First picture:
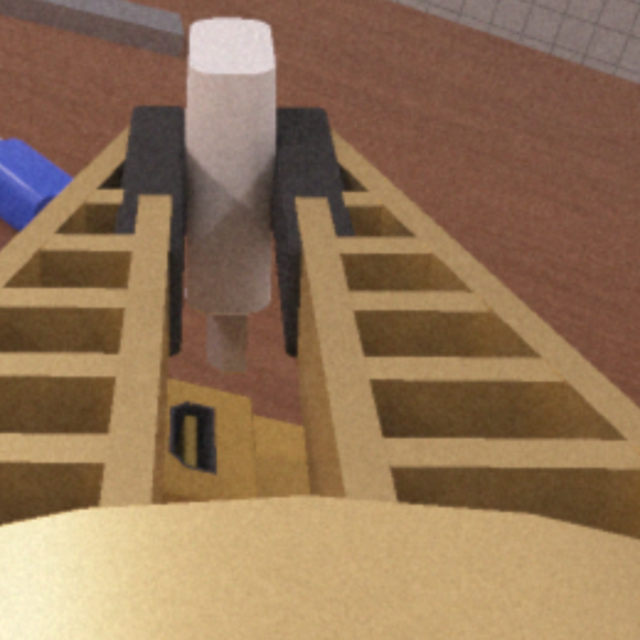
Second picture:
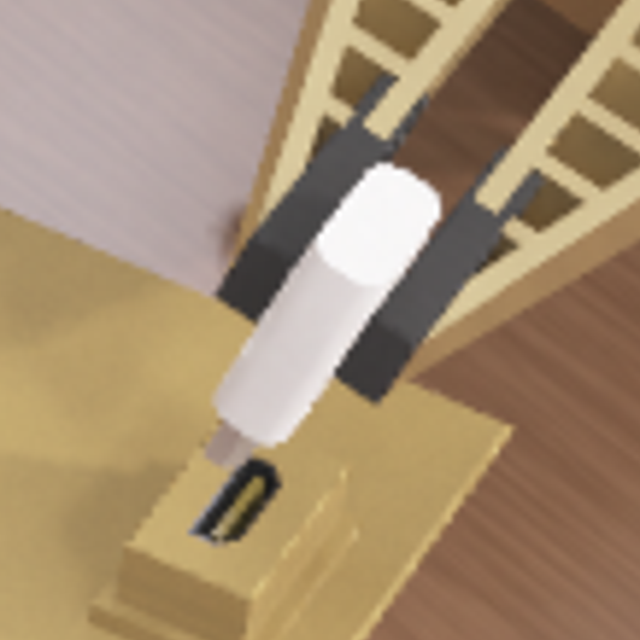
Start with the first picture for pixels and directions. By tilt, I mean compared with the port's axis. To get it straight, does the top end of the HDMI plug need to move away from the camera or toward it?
Away
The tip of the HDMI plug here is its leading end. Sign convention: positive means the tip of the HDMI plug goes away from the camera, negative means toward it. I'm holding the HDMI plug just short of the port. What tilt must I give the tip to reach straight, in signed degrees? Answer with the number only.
-6.2
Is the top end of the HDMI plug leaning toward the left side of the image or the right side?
Left side
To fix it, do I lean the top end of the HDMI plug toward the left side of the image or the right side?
Right side
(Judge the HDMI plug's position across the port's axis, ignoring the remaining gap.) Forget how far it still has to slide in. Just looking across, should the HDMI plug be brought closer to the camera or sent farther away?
closer
